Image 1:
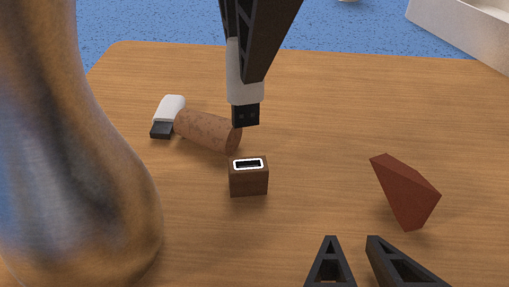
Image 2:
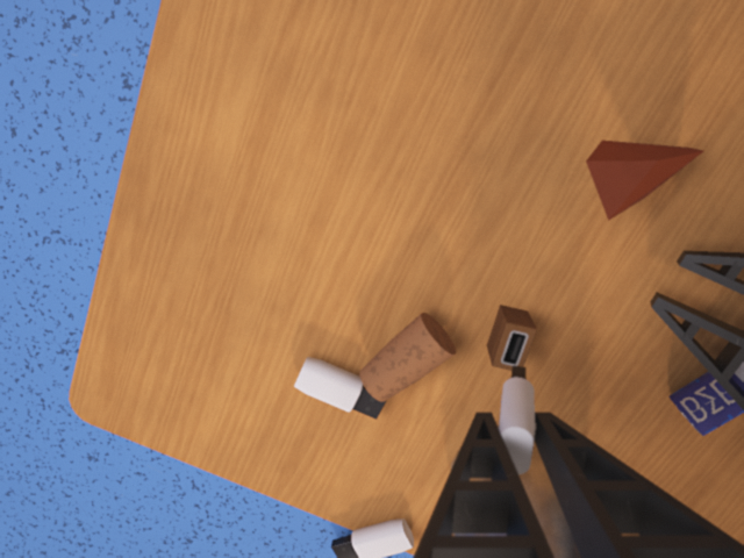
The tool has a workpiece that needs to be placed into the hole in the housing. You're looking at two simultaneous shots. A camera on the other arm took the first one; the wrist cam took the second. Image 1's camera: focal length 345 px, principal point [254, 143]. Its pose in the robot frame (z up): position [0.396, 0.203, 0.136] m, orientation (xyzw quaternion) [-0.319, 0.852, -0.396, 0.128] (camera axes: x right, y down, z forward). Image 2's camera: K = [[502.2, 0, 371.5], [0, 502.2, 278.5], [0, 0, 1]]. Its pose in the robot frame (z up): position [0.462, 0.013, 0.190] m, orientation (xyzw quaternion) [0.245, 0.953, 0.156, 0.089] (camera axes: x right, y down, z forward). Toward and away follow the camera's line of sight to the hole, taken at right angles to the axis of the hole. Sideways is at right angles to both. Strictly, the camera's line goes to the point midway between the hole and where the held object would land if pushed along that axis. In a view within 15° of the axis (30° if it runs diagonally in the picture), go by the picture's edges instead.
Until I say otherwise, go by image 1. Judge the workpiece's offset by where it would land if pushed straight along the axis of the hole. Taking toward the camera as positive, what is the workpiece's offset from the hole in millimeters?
-2 mm
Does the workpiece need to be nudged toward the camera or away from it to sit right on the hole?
Toward it
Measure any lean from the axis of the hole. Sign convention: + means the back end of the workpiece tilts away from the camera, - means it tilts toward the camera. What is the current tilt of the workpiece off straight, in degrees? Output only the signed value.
+11.2
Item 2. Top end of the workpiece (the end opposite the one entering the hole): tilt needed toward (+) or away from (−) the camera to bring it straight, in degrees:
11.2°
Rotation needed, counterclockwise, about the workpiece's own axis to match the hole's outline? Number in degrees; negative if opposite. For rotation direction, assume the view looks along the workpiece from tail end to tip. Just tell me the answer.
-11.8
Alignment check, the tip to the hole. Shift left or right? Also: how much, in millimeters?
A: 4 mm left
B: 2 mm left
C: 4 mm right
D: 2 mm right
D
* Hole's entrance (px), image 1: [248, 164]
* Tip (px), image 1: [245, 125]
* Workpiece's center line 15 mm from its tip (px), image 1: [245, 93]
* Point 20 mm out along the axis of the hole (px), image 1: [249, 132]
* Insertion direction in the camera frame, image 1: [-0.03, 0.76, 0.65]
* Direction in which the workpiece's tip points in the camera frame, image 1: [-0.01, 0.87, 0.50]
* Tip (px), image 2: [517, 382]
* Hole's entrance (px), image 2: [514, 348]
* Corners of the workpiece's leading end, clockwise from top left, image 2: [512, 365], [526, 366], [522, 399], [509, 396]
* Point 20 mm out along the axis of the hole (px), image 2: [524, 376]
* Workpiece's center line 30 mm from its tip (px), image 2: [516, 432]
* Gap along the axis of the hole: 22 mm
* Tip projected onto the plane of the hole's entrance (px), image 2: [506, 350]
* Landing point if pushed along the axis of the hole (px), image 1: [244, 160]
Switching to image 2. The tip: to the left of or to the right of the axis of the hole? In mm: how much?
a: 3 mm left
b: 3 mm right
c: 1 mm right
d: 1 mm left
a
